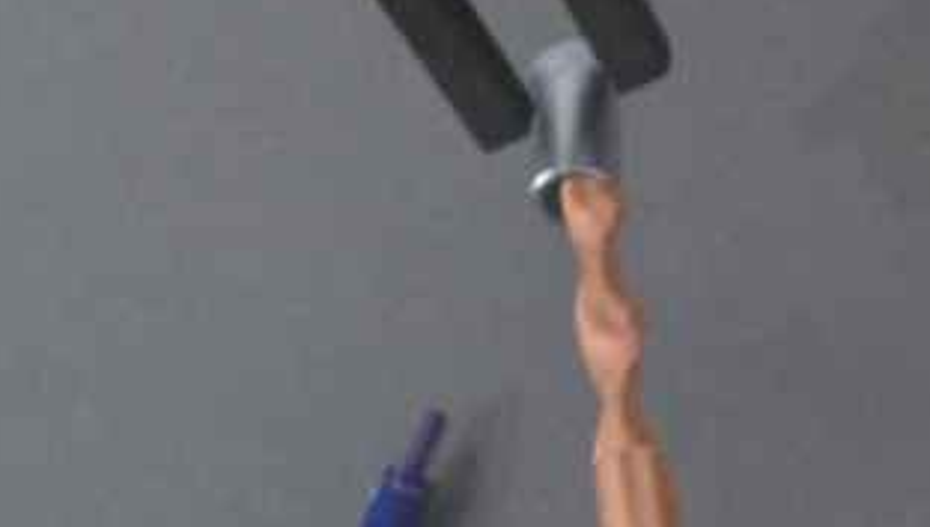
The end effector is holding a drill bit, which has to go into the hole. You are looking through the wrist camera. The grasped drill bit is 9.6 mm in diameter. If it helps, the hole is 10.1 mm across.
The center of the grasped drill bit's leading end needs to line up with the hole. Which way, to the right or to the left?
Left

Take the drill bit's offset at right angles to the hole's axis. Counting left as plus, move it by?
2.7 mm

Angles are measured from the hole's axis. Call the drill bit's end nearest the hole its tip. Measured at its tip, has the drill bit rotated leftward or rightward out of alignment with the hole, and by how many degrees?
Leftward, 7°

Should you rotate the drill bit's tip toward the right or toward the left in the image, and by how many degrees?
Toward the right, 7°

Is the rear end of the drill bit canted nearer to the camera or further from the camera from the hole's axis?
Nearer

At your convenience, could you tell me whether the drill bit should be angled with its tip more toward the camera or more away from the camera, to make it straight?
Toward

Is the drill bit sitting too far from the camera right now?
No
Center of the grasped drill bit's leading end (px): (594, 189)
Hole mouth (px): (575, 201)
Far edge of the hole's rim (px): (574, 225)
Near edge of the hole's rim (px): (576, 177)
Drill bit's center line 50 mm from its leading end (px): (635, 474)
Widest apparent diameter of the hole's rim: 67 px
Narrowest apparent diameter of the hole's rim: 48 px
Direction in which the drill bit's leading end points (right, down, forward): [-0.14, -0.78, 0.61]
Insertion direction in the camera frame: [-0.01, -0.81, 0.58]
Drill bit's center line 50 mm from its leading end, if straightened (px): (583, 485)
